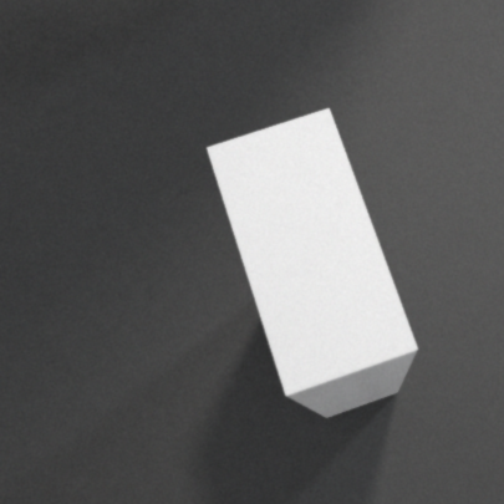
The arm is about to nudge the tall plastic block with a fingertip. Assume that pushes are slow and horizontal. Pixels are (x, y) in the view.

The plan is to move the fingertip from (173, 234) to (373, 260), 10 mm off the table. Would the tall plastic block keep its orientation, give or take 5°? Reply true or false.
false
